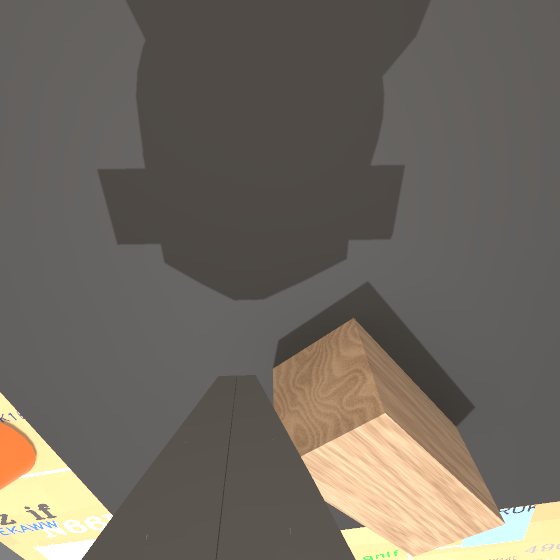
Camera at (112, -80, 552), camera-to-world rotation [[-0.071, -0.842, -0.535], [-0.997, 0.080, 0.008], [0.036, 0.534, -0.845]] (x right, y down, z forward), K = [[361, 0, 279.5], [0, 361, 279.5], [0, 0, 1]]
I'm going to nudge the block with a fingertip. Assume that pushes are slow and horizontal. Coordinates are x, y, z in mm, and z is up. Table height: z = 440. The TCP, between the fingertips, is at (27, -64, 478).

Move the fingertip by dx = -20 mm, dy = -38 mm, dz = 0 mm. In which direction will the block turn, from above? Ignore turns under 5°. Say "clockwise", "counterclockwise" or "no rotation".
clockwise
